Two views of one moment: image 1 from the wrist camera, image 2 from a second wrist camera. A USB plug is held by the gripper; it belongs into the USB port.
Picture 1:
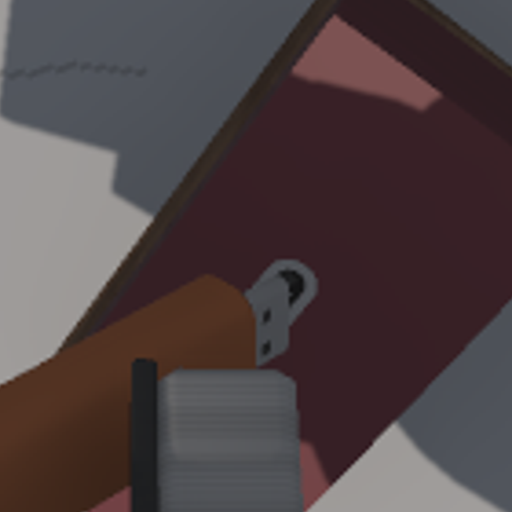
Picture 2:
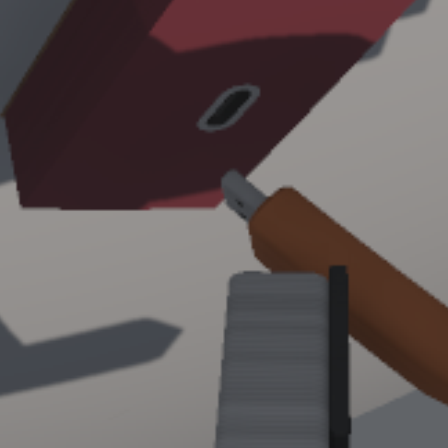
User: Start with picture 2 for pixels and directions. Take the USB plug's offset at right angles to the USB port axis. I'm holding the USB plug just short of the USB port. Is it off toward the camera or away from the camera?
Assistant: It's off away from the camera.

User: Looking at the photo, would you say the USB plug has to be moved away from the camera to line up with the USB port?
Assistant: No

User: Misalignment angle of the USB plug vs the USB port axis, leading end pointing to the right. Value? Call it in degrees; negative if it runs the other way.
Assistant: -30
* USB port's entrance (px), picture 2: (228, 108)
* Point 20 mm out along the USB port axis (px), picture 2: (273, 253)
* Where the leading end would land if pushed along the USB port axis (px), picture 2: (212, 128)

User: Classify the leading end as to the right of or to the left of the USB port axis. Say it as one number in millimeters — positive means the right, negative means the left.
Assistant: -2.7

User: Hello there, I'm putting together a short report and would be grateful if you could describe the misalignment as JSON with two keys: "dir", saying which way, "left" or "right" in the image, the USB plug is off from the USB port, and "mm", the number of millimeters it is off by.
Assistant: {"dir": "left", "mm": 2.7}
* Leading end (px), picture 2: (229, 186)
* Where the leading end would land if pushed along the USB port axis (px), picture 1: (300, 269)
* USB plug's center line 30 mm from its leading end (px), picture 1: (30, 458)
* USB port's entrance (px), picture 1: (274, 302)
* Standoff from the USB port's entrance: 8.5 mm
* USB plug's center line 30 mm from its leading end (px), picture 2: (418, 338)

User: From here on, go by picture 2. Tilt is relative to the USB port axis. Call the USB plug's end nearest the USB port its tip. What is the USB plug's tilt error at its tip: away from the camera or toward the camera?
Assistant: The tip is off by 2° away from the camera.

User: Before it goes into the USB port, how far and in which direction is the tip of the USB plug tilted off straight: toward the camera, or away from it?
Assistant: 2° away from the camera
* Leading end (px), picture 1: (281, 312)

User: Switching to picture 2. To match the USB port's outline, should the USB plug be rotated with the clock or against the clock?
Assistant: with

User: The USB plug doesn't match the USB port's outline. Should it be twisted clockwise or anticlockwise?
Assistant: clockwise
